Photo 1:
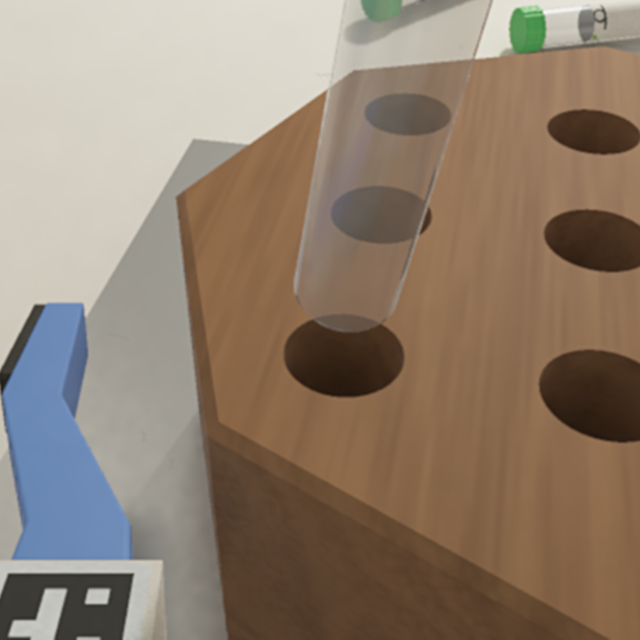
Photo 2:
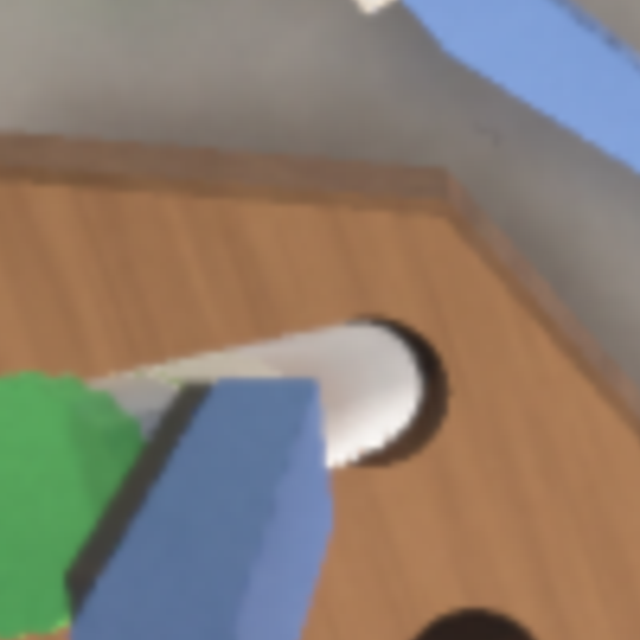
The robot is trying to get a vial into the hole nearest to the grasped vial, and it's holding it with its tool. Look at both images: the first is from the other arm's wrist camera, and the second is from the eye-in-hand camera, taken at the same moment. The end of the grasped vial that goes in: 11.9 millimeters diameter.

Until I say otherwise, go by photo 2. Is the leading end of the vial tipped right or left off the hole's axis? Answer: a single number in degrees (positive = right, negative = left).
11
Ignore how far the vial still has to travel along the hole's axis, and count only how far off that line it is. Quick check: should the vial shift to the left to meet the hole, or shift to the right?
It should shift to the right.
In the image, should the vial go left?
No
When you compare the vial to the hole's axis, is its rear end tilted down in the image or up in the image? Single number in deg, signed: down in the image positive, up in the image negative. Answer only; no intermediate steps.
-4
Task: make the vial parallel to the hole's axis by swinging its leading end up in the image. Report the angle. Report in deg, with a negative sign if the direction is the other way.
4
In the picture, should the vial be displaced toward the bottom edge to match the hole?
Yes
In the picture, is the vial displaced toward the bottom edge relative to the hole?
No
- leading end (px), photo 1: [344, 295]
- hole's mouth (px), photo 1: [343, 353]
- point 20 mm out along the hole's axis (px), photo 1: [349, 223]
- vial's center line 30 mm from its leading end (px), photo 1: [398, 76]
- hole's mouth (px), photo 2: [372, 392]
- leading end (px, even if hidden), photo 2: [357, 385]
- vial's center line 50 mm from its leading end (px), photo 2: [210, 436]
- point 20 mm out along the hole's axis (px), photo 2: [367, 426]
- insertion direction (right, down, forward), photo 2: [-0.18, -0.15, 0.97]
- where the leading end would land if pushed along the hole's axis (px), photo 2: [360, 366]
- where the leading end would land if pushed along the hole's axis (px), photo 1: [341, 369]
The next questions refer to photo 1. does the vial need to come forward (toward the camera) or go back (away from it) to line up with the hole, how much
back, 3 mm
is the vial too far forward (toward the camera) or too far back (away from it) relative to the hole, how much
too far forward, 3 mm
